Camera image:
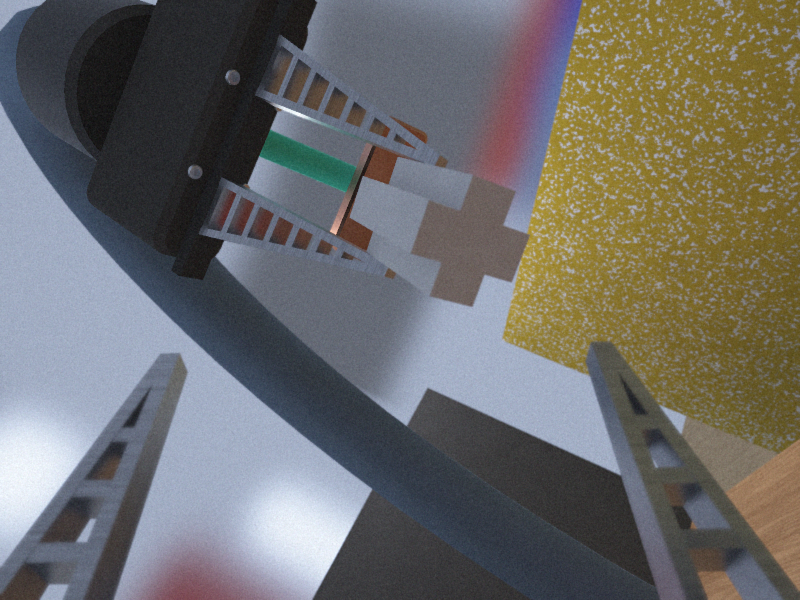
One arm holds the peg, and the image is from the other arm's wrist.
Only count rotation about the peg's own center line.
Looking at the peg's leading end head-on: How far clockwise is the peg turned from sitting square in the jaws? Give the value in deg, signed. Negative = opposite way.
-6.4
